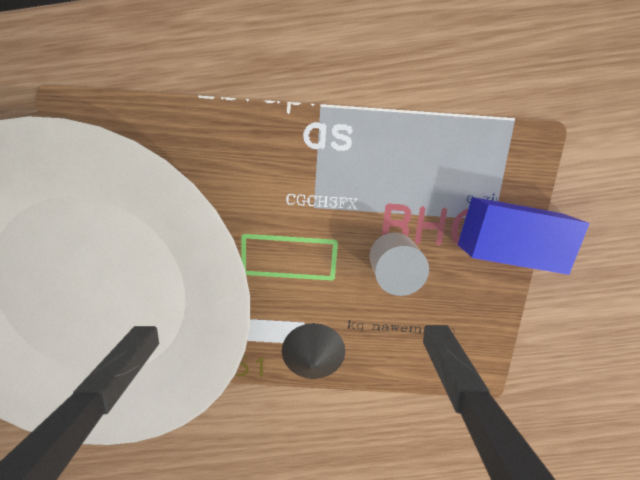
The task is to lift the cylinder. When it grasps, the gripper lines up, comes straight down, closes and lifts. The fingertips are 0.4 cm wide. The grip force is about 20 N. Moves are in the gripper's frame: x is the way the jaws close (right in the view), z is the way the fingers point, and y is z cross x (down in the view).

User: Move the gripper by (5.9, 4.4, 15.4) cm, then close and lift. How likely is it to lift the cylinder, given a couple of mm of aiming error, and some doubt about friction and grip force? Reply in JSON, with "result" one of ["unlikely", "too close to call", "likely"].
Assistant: {"result": "too close to call"}

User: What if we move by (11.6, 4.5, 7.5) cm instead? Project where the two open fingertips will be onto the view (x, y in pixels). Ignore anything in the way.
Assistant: (436, 335) and (594, 334)
